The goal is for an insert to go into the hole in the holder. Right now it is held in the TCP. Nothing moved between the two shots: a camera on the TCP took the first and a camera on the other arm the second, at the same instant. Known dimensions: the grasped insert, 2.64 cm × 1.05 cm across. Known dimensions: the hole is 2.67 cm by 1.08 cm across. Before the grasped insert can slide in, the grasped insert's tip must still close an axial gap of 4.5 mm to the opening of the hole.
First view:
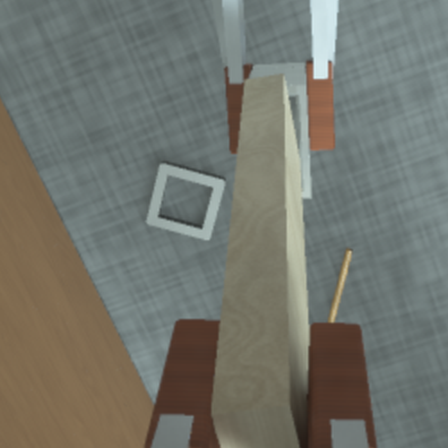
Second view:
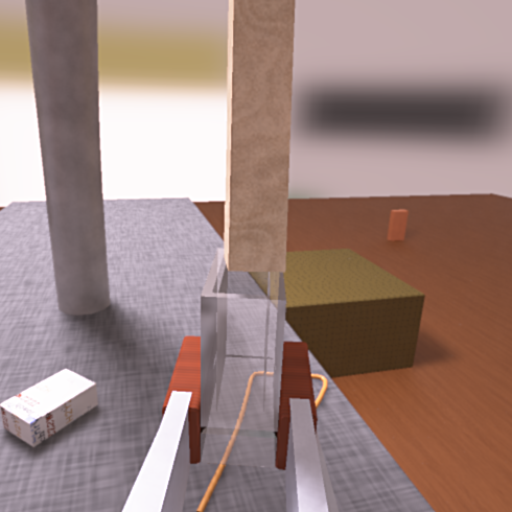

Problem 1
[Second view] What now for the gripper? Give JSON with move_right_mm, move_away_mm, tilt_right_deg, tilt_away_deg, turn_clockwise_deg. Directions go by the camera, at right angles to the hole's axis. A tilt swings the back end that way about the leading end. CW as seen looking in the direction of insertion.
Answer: {"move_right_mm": -0.8, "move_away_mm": 7.7, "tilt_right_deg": 1, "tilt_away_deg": -12, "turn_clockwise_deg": 7}
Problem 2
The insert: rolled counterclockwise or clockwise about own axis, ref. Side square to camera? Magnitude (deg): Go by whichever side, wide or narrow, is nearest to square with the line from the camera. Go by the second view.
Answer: 5 degrees counterclockwise
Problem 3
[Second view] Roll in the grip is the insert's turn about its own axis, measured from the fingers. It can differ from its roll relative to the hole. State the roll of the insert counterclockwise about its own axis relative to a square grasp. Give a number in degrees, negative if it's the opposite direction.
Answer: 11
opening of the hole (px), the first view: (278, 144)
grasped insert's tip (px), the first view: (273, 121)
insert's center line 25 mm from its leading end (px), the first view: (272, 164)
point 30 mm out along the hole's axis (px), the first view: (275, 175)
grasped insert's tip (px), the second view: (250, 262)
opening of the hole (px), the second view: (246, 270)
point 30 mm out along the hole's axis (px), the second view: (251, 136)
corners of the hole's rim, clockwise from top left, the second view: (228, 252), (269, 253), (270, 293), (217, 291)
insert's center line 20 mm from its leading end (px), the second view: (252, 167)
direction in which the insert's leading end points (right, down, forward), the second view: [-0.02, 0.99, 0.12]
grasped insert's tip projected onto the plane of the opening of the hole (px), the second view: (249, 282)
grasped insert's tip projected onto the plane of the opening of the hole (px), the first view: (273, 117)
